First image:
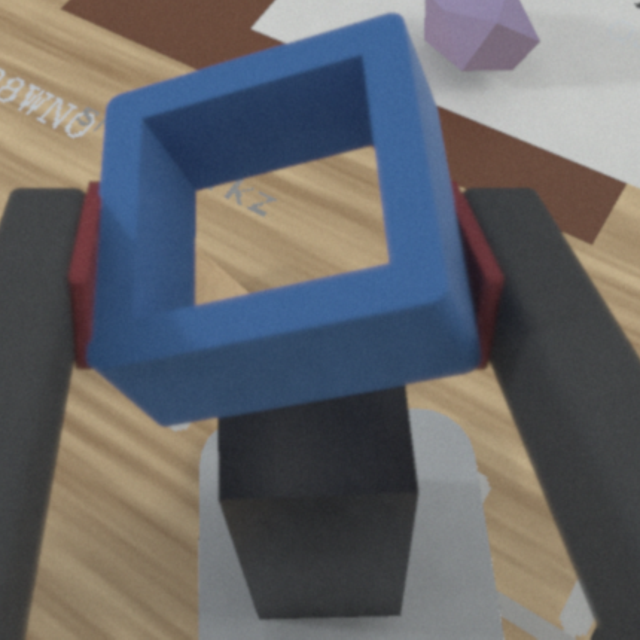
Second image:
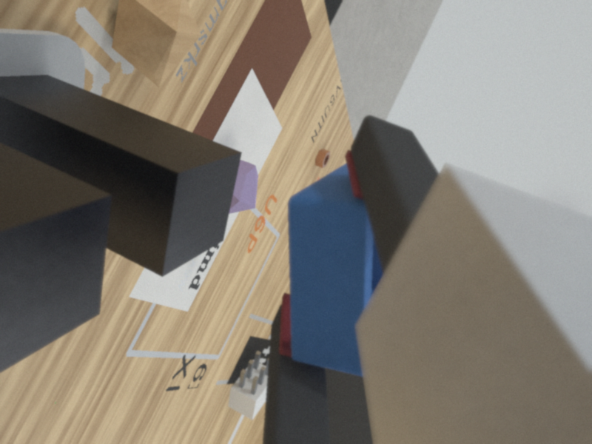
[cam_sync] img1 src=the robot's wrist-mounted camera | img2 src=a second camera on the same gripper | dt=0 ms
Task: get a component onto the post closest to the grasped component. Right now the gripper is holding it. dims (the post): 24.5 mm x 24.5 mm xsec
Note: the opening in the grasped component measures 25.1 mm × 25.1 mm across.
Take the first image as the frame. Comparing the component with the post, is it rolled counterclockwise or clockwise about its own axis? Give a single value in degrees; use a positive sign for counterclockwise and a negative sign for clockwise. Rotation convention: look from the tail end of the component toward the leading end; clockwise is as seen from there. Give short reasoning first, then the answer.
Across its leading end, its midline runs from (158, 288) to (457, 221)
Matched to the post, that would run from (158, 288) to (457, 221)
So it's rolled about 0°
=> 0

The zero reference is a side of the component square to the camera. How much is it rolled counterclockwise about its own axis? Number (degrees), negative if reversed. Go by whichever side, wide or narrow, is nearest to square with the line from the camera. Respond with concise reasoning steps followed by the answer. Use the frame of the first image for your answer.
Across its leading end, its midline runs from (158, 288) to (457, 221)
Square to the camera, that would run from (169, 342) to (433, 169)
So it's rolled about 25° clockwise
=> -25

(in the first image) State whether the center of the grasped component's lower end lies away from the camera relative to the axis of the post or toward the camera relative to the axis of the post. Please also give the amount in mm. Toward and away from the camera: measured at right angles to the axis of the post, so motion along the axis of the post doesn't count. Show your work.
The first image: leading end at (300, 256), post at (311, 402)
The second image: leading end at (321, 253), post at (204, 211)
Let g be the gap along the axis, d the offset away from the first image's camera, and s the offset to the right in the first image
s ≈ 0.2 mm
In the first image it looks 15.7 mm out along the axis: 0.4 g + 0.92 d = 15.7
In the second image it looks 26.9 mm out along the axis: 0.89 g + 0.4 d + 0.23 s = 26.9
Solving: g = 28.0 mm, d = 4.9 mm
=> away, 4.9 mm

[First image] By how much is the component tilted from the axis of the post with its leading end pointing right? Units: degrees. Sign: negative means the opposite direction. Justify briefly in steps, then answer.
Leading end at (300, 256)
10 mm back along its center line: (268, 208)
If it were straight, that would be at (295, 204)
The difference has a component of 27.9 px left
At about 9.86 px/mm, that's 27.9 / 9.86 = 2.8 mm
Its tail end leans asin(2.8 / 10) = 16° that way, so its leading end points right
=> 16

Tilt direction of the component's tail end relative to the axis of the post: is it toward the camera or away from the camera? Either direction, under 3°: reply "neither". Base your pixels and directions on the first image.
neither

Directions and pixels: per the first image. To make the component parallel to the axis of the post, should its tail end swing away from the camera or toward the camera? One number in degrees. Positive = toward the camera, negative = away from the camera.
1
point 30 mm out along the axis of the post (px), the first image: (301, 285)
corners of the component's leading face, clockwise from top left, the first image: (162, 170), (435, 96), (485, 372), (154, 430)
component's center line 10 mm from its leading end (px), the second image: (365, 260)
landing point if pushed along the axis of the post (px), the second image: (215, 206)
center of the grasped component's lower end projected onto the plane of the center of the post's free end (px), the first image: (310, 368)

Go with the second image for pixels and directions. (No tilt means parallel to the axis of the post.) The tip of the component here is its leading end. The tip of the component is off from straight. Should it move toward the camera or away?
toward

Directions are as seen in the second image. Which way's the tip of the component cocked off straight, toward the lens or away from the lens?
Away
